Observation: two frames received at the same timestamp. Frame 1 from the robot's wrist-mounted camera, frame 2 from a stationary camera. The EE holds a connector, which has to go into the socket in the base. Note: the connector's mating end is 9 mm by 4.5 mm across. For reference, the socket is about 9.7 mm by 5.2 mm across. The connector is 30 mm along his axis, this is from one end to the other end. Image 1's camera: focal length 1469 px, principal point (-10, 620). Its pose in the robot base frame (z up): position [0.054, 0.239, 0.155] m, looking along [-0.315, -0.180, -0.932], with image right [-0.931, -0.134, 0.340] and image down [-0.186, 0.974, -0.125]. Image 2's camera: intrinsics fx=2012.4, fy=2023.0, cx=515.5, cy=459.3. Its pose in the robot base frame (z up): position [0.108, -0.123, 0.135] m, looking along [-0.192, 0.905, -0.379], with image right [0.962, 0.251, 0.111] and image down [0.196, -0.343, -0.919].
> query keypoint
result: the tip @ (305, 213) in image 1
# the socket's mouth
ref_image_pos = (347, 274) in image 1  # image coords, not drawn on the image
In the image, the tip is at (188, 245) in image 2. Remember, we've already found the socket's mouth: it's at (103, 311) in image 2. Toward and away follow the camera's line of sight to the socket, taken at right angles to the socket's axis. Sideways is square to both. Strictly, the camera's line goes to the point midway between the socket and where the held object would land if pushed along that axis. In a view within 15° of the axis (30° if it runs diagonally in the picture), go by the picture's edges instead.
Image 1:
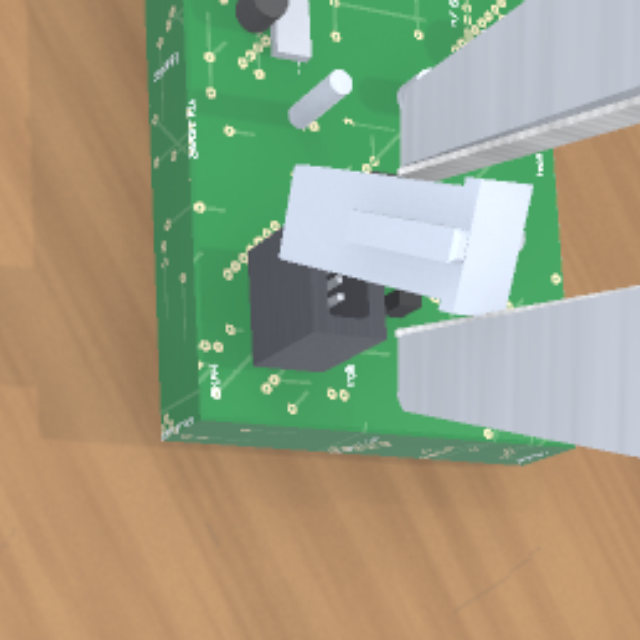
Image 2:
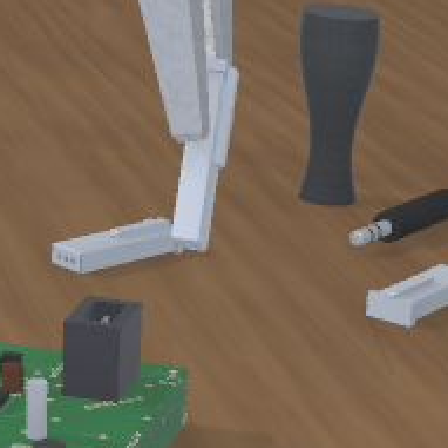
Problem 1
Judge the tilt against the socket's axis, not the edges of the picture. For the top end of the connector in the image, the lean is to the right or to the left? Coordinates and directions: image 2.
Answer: right
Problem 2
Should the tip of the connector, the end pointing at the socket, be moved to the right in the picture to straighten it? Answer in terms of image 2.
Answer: Yes
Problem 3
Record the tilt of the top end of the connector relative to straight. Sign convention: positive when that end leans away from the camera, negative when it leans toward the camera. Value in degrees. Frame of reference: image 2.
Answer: 27°
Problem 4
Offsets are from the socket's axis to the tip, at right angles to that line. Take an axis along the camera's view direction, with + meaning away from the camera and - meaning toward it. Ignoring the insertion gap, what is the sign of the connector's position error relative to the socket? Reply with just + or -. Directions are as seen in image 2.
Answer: -
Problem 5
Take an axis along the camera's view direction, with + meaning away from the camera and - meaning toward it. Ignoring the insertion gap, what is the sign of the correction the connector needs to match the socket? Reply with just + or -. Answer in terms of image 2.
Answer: +
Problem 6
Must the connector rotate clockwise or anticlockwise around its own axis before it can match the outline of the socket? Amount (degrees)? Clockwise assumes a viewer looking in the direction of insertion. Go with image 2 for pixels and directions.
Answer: 2° clockwise
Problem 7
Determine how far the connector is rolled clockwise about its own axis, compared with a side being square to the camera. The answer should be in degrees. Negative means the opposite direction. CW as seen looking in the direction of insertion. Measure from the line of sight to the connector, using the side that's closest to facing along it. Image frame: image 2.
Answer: 11
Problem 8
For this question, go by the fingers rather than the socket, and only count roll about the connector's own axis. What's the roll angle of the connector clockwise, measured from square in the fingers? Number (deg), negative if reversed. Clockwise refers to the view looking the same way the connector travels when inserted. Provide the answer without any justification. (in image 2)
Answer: 0
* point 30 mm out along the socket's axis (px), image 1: (535, 160)
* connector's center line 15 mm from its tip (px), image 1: (390, 230)
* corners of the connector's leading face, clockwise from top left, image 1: (293, 163), (333, 168), (316, 262), (277, 258)
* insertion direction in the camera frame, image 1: [-0.34, 0.13, 0.93]
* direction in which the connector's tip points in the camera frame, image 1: [-0.32, -0.34, 0.88]
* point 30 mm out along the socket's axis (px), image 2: (110, 132)
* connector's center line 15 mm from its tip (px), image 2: (202, 154)
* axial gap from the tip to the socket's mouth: 13.3 mm
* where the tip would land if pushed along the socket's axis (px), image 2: (184, 322)
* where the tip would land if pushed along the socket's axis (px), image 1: (237, 261)
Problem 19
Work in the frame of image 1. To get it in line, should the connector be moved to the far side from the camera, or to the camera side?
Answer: To the far side from the camera, 11.2 mm.
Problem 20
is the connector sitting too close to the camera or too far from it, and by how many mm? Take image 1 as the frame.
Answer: too close to the camera, 11.2 mm
